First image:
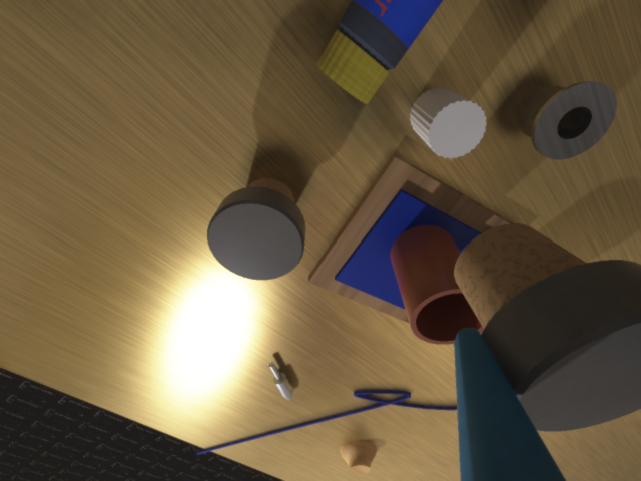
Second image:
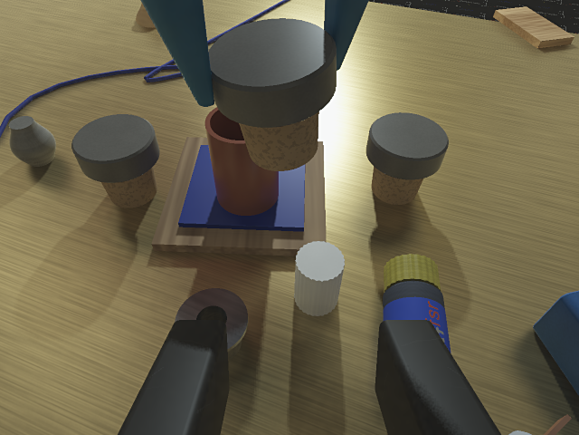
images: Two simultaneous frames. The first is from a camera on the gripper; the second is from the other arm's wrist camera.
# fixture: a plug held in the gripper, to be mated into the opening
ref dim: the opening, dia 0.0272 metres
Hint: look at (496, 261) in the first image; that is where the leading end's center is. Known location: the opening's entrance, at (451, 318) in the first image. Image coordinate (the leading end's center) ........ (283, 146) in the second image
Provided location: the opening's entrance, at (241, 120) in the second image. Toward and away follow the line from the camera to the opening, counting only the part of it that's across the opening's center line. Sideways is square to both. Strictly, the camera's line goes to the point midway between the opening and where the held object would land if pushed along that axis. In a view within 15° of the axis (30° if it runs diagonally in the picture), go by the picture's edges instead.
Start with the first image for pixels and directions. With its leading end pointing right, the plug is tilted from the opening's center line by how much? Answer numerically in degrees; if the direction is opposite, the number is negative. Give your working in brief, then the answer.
Leading end at (496, 261)
30 mm back along its center line: (584, 352)
If it were straight, that would be at (566, 353)
The difference has a component of 17.8 px right
At about 5.74 px/mm, that's 17.8 / 5.74 = 3.1 mm
Its rear end leans asin(3.1 / 30) = 6° that way, so its leading end points left
Answer: -6
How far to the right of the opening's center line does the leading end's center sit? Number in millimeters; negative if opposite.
20.8
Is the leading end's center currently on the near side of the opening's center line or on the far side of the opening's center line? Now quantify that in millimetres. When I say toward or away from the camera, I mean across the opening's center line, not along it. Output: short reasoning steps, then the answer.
The first image: leading end at (496, 261), opening at (451, 318)
The second image: leading end at (283, 146), opening at (241, 120)
Let g be the gap along the axis, d the offset away from the first image's camera, and s the offset to the right in the first image
s ≈ 20.8 mm
In the first image it looks -10.7 mm out along the axis: 0.79 g + 0.61 d - 0.06 s = -10.7
In the second image it looks 13.7 mm across the axis (right is positive): -0.8 d - 0.6 s = 13.7
Solving: g = 13.3 mm, d = -32.7 mm
Answer: near side, 32.7 mm
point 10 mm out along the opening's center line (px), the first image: (460, 340)
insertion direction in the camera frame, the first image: [0.01, -0.56, 0.83]
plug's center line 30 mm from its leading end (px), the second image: (272, 69)
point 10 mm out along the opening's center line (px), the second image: (239, 100)
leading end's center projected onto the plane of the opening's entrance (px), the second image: (283, 174)
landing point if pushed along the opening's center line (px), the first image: (476, 234)
